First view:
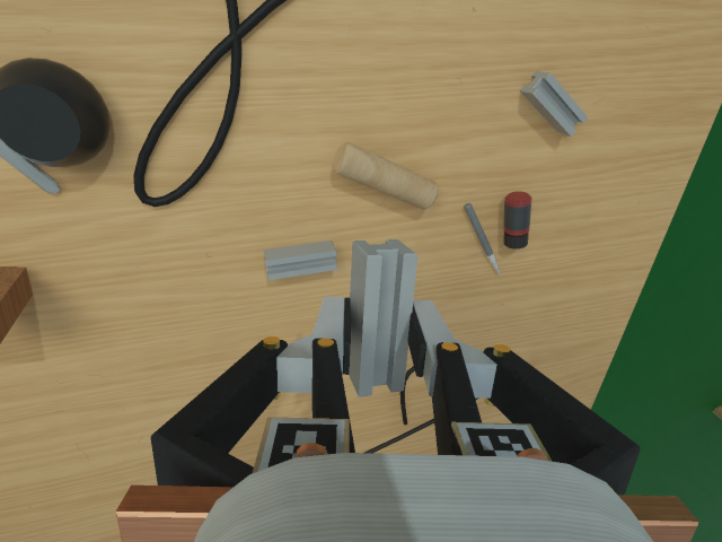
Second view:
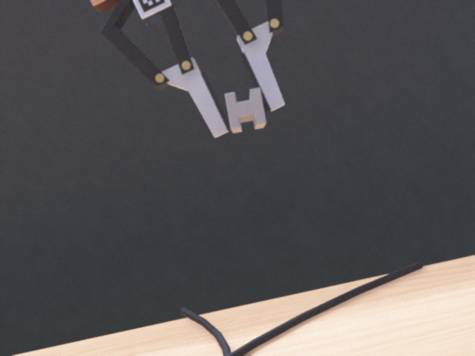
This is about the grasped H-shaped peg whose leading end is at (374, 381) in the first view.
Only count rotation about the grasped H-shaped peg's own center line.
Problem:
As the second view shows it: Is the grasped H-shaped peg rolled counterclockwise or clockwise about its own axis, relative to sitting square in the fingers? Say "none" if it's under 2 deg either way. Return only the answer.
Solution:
clockwise
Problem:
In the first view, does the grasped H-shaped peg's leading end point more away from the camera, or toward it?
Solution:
away
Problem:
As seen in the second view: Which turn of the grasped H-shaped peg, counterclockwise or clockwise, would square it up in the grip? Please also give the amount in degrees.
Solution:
15.0 deg counterclockwise
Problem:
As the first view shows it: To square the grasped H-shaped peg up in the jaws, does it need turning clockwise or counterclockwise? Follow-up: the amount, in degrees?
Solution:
15.0 deg clockwise
